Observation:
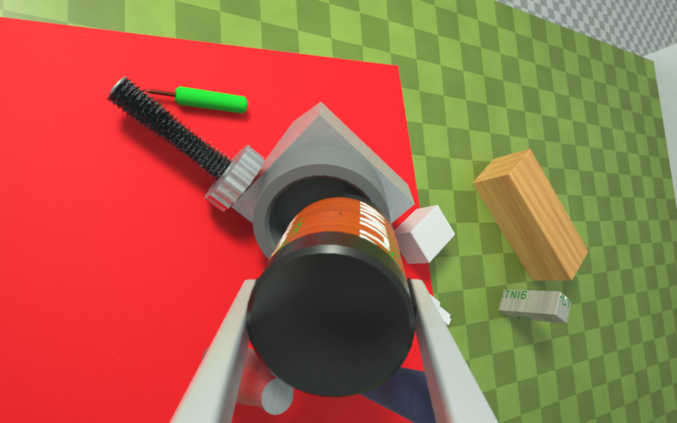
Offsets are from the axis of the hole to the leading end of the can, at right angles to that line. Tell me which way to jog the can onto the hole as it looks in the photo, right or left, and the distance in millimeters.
Left, 10.3 millimeters
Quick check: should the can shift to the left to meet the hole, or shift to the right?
It should shift to the left.
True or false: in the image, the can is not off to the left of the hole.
True
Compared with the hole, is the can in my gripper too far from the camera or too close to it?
It's too far from the camera.
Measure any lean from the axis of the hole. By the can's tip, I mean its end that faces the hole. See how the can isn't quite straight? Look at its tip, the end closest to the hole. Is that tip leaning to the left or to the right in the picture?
Right
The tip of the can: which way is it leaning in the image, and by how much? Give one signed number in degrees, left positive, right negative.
-4°
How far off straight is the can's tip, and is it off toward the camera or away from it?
14°, away from the camera
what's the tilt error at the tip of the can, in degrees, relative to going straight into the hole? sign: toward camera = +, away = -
-14°
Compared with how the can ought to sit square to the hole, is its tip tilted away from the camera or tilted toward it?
Away from the camera
